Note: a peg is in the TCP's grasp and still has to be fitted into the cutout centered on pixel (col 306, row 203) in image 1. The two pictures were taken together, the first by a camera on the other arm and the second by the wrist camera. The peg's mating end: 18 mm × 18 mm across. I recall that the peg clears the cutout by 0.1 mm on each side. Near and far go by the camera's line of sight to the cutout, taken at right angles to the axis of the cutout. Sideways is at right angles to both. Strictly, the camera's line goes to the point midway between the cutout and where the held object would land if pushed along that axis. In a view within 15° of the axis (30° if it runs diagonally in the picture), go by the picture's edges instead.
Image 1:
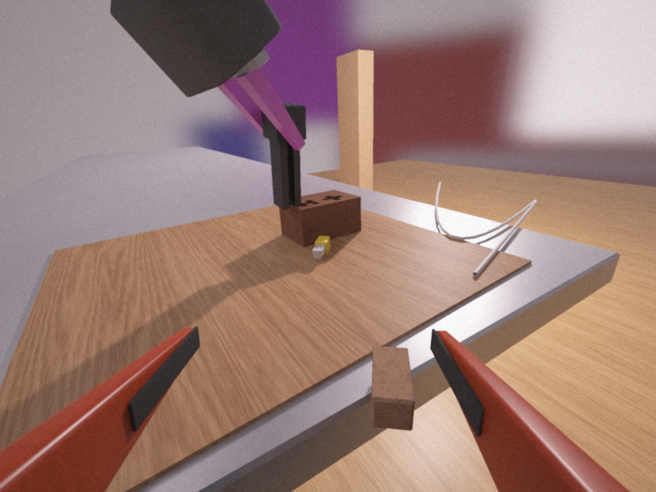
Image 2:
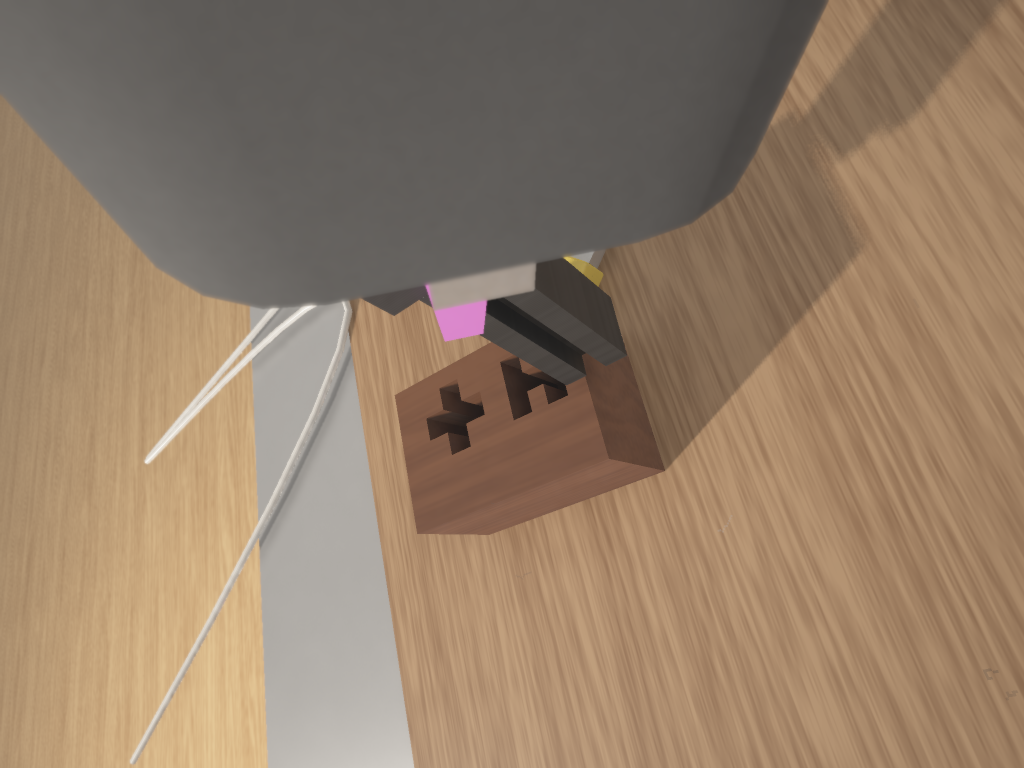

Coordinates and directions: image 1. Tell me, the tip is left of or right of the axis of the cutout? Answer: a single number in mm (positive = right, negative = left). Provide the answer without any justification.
-17.4
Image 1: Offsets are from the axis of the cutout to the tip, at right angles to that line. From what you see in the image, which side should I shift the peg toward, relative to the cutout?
The right
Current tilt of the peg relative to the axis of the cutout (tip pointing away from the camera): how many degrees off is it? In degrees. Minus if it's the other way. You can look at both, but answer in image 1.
+7
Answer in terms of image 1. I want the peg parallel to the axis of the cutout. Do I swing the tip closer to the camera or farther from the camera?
closer
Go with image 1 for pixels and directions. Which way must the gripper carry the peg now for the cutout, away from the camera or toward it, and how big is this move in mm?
Away from the camera, 10.1 mm.
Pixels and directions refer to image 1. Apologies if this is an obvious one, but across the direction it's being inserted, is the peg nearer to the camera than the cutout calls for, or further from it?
nearer
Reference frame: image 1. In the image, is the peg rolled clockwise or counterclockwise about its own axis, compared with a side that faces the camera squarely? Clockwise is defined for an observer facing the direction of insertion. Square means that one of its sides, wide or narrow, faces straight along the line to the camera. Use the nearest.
counterclockwise
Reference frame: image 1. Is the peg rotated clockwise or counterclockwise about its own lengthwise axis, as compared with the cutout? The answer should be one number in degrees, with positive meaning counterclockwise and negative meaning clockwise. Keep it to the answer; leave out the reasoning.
+1
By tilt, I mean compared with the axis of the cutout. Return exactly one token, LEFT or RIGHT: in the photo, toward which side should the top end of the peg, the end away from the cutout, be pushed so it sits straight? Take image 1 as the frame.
LEFT
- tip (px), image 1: [287, 204]
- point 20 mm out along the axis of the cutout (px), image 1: [304, 181]
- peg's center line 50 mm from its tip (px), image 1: [284, 146]
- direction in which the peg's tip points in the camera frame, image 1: [-0.02, 0.87, 0.49]
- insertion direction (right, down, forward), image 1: [0.05, 0.92, 0.38]
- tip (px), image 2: [588, 341]
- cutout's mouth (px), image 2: [532, 377]
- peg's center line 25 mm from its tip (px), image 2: [532, 301]
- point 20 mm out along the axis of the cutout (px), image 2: [488, 361]
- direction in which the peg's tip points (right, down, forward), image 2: [0.60, 0.31, 0.73]
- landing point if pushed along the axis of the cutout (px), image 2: [593, 343]
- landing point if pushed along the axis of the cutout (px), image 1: [287, 207]
